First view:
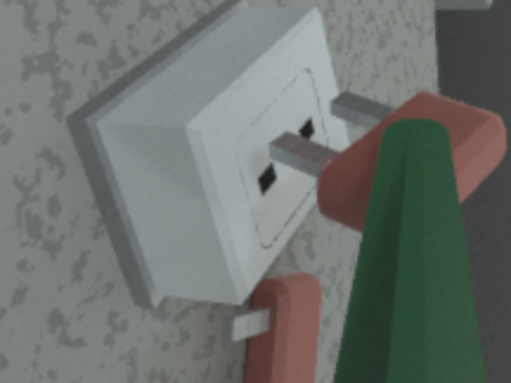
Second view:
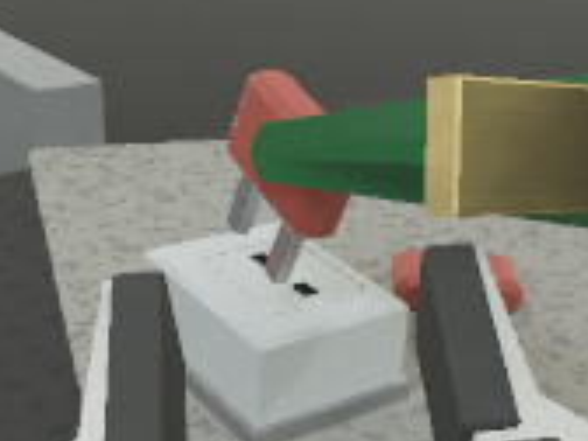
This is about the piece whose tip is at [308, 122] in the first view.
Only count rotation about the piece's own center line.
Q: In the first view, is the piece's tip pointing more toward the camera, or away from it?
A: away
